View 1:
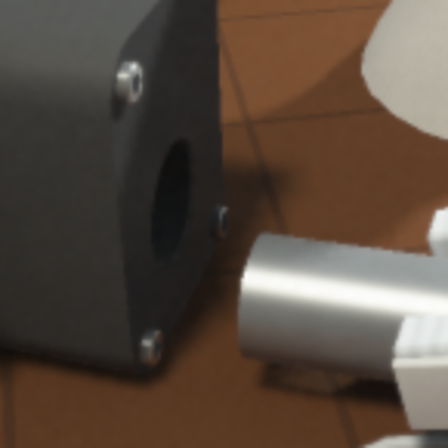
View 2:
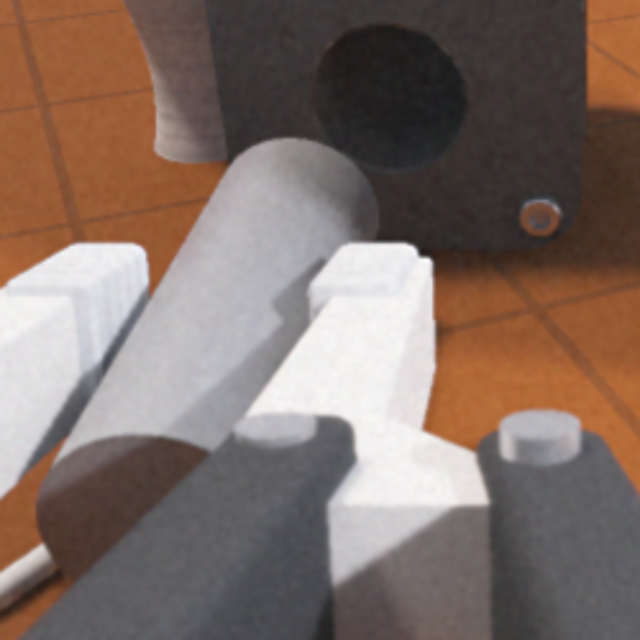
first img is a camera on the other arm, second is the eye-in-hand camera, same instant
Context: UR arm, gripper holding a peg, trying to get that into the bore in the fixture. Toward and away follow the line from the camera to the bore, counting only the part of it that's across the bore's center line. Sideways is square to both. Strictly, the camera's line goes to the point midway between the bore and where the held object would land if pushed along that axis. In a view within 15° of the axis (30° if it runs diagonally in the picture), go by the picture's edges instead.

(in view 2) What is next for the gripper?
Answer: Move the peg 4.8 mm right and 11.1 mm towards the camera. Then push it straight in.
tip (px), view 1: (255, 295)
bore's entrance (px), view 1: (174, 203)
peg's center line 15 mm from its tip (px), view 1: (354, 310)
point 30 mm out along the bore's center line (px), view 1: (366, 231)
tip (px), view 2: (298, 212)
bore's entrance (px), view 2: (388, 100)
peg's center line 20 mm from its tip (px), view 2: (260, 298)
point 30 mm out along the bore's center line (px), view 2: (349, 206)
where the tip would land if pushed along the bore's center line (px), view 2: (322, 158)
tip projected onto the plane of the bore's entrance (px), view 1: (157, 279)

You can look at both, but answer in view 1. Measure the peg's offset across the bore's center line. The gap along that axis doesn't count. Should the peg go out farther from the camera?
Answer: Yes
